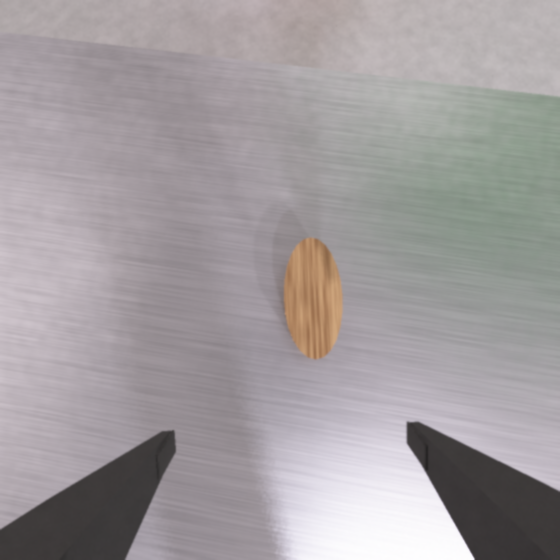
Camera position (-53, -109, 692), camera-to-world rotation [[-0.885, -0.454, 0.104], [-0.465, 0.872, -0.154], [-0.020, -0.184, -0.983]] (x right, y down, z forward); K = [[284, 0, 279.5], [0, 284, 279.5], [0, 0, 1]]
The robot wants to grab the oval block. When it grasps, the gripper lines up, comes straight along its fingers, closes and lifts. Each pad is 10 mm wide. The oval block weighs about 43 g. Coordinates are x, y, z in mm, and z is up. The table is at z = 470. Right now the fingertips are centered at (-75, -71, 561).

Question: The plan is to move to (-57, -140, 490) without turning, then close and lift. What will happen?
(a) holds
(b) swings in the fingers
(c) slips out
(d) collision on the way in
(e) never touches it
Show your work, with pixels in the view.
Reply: Open fingertips: (242, 298) and (380, 292)
Their height above the table: 20 mm
Way in: clear.
The fingers overlap it by 8 mm from their tips.
Width at the pads: 39 mm
Once gripped, the pads press on it head-on.
Weight: about 43 g
Center of mass: (311, 298)
The pads can hold that.
Answer: a

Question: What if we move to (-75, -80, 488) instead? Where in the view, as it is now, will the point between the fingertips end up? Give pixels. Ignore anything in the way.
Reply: (294, 386)

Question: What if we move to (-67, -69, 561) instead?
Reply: (272, 432)

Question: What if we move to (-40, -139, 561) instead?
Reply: (292, 262)

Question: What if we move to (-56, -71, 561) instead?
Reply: (253, 414)
